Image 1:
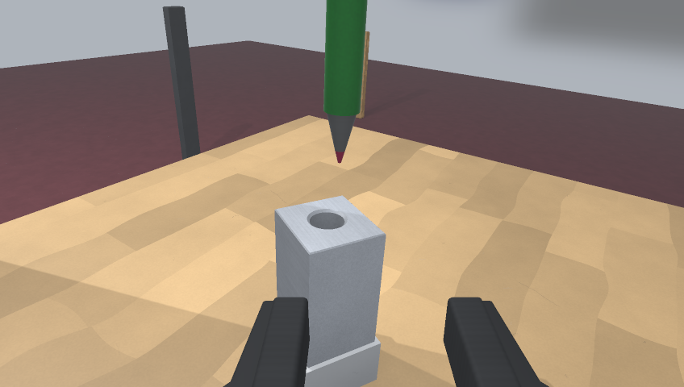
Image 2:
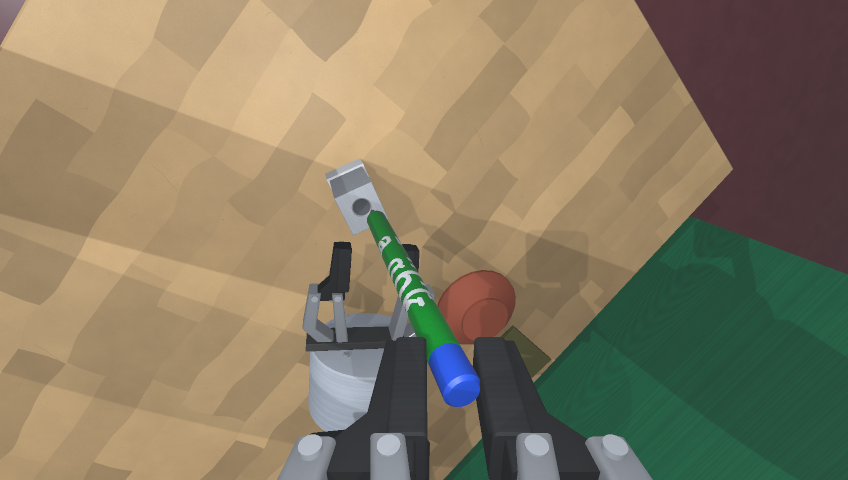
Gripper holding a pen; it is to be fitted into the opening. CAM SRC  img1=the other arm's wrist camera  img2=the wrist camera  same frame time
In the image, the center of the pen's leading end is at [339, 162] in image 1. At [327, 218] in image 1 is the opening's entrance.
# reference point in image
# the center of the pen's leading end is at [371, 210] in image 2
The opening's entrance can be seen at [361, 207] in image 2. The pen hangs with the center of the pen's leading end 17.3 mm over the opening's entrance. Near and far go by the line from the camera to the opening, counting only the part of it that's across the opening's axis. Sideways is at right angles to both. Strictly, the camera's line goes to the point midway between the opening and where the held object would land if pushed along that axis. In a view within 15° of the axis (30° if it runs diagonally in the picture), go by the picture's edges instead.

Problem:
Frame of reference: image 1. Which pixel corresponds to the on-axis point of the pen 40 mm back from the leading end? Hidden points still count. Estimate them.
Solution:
[346, 19]

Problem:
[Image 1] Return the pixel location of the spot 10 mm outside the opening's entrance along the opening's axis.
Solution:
[328, 189]

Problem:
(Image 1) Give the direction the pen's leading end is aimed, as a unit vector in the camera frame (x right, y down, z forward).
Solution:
[-0.05, 0.90, 0.44]

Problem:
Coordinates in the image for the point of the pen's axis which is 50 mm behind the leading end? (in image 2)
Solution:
[389, 245]

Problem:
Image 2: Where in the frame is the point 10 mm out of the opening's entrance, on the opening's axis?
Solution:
[364, 212]

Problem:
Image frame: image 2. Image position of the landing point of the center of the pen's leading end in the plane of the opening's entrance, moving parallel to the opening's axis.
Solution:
[367, 201]

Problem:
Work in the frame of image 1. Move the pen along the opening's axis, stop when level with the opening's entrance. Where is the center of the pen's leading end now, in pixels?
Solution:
[337, 212]

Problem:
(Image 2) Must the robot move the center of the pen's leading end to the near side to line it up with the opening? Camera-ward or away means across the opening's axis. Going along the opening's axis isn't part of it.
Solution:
no

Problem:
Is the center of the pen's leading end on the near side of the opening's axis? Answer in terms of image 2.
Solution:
yes

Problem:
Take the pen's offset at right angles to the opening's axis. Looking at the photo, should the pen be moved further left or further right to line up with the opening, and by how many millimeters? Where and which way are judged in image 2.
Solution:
Further left, 4.6 mm

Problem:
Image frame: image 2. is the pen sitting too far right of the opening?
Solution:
yes

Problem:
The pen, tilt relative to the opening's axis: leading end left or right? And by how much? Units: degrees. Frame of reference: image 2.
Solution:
0°

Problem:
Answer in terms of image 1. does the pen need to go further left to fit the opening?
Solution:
yes

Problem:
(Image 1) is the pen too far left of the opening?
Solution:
no
